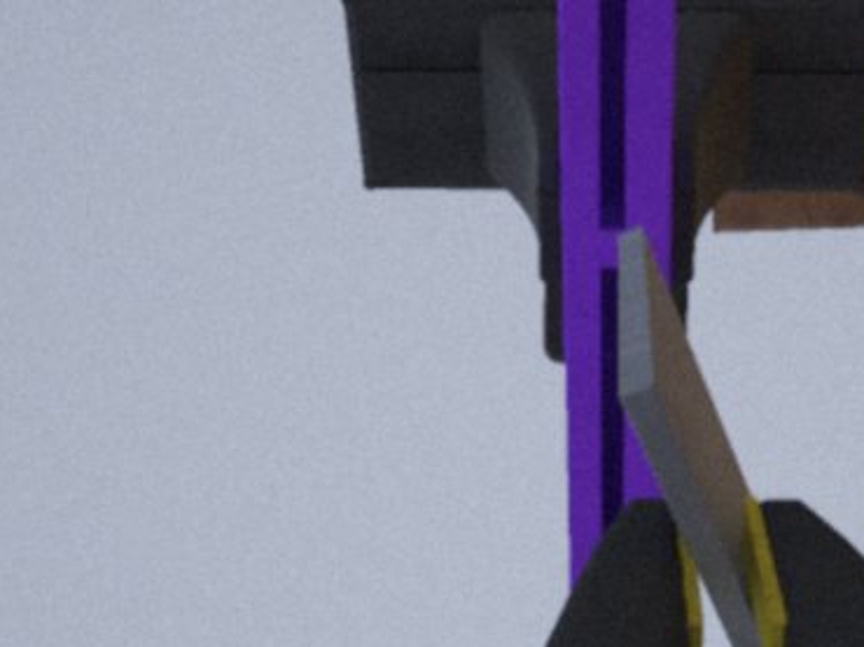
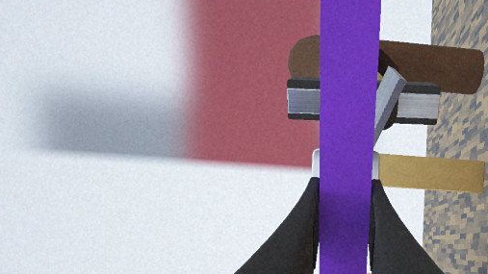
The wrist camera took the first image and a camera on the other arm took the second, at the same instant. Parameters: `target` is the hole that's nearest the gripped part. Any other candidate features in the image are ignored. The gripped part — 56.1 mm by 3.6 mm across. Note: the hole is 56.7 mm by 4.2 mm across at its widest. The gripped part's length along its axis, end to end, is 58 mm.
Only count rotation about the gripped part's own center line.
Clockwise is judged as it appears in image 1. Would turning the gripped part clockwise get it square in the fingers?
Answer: yes
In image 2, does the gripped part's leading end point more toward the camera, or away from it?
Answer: toward
